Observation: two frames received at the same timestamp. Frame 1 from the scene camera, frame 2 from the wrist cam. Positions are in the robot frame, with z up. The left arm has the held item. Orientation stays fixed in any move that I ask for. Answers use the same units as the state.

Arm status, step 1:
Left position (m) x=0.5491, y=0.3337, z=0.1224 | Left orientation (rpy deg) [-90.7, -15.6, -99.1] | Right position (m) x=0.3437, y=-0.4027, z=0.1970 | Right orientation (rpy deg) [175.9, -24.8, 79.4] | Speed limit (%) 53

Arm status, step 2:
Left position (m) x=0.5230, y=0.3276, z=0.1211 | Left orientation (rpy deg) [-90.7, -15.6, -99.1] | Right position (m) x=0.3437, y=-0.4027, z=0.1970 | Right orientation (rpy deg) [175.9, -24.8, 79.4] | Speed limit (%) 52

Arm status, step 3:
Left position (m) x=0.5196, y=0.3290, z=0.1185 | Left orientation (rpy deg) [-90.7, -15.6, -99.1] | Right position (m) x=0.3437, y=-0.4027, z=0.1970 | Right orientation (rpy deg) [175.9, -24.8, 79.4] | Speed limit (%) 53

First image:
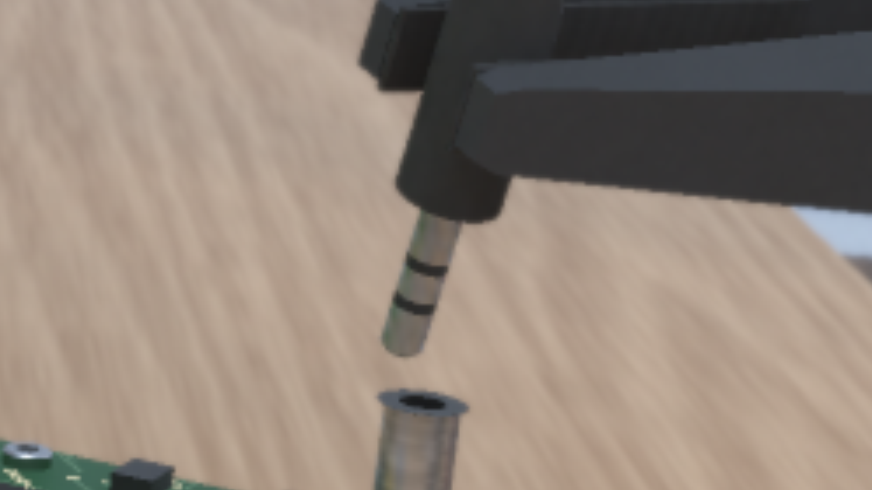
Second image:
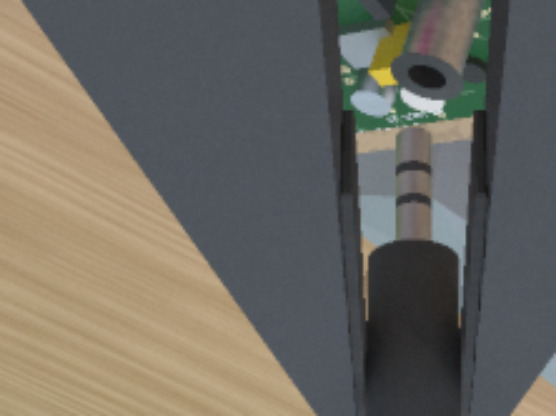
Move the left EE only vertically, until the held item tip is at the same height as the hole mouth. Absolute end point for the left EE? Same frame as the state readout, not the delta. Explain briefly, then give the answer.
Now at x=0.5196, y=0.3290, z=0.1185
Move by x=0.0000, y=0.0000, z=-0.0046
x: 0.5196 + 0.0000 = 0.5196
y: 0.3290 + 0.0000 = 0.3290
z: 0.1185 - 0.0046 = 0.1139
Answer: x=0.5196, y=0.3290, z=0.1139
